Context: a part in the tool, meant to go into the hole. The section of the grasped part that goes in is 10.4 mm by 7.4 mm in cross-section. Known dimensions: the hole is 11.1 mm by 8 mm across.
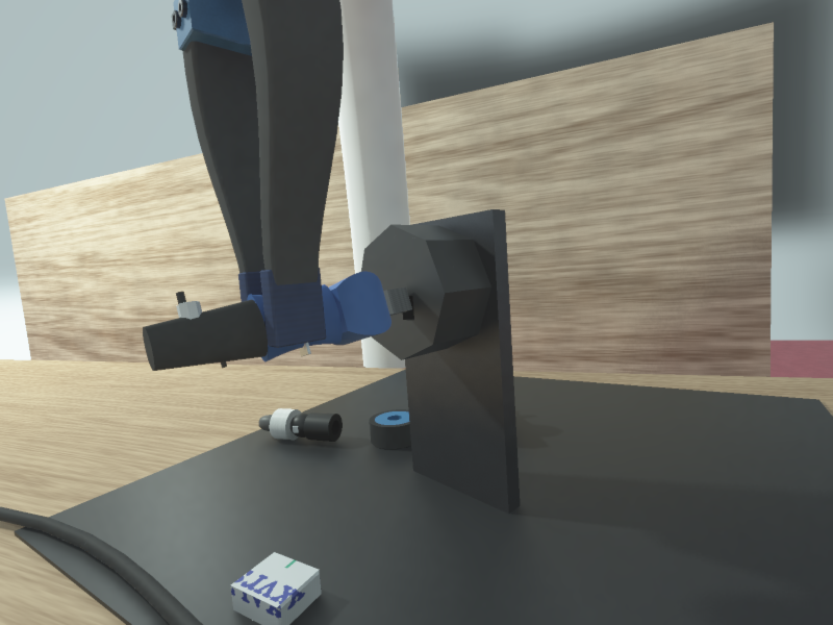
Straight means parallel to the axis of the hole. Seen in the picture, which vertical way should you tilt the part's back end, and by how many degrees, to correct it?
Up, 2°
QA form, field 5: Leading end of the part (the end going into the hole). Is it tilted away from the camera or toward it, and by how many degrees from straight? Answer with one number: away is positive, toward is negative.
2°
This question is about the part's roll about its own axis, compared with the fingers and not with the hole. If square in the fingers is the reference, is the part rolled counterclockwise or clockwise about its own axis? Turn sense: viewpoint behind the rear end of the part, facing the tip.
counterclockwise
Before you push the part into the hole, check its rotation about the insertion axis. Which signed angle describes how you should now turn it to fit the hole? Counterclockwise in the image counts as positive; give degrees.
-14°
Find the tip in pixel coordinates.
[404, 300]
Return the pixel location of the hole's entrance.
[407, 308]
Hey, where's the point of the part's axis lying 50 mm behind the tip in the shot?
[306, 318]
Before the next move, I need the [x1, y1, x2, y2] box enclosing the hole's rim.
[401, 296, 414, 320]
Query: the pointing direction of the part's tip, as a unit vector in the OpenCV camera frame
[0.71, -0.16, 0.68]
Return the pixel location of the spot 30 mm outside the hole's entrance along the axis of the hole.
[352, 316]
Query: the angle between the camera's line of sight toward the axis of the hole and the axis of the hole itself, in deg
50°
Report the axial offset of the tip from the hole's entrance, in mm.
1.5 mm
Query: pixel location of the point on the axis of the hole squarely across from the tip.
[405, 308]
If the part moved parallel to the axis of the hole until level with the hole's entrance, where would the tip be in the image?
[406, 299]
